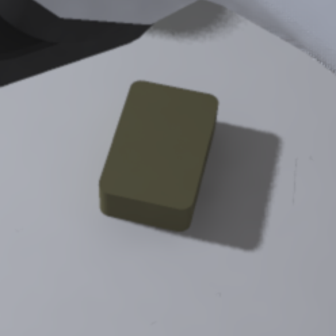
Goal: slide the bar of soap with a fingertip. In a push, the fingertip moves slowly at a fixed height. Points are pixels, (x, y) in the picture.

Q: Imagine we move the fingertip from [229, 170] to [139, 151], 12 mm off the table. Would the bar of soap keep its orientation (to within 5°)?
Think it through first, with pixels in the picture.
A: In the picture, it goes mostly left.
The center of mass is at [159, 154].
The push's line passes through the center of mass.
Pushing left, through the center of mass, slides it with almost no turn.
Answer: Yes.
